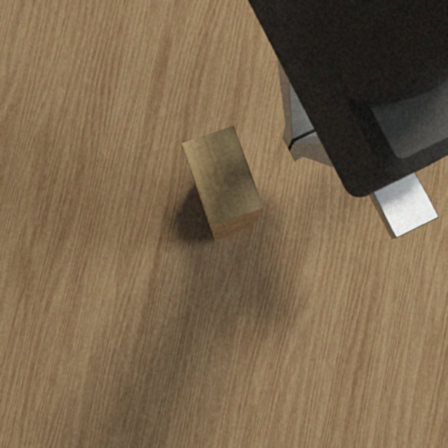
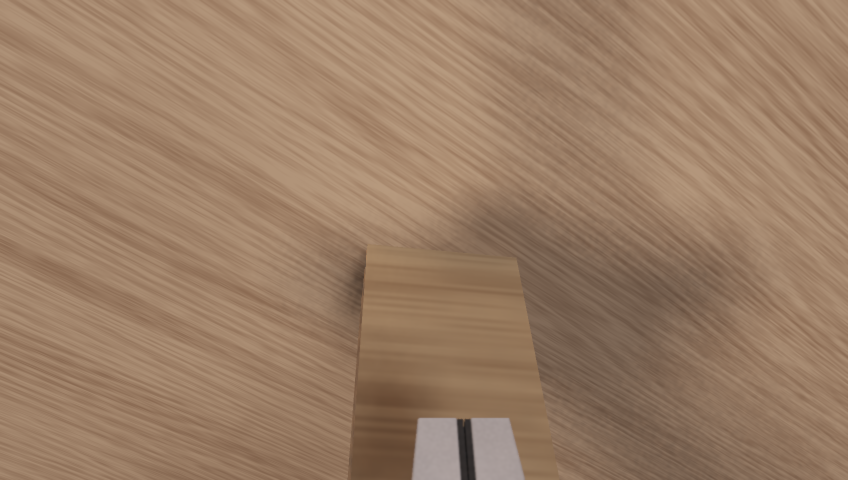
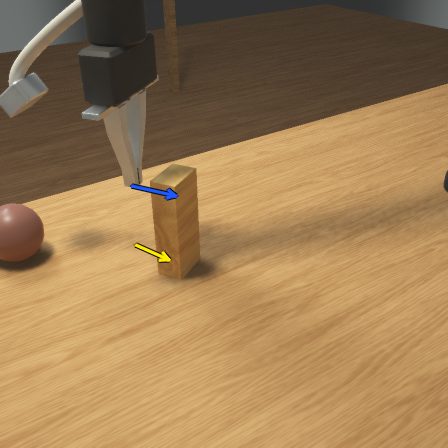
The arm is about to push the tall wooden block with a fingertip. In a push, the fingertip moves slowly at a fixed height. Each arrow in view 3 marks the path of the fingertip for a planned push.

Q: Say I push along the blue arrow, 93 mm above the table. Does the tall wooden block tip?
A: Yes.

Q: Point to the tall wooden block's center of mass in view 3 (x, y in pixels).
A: (176, 222)
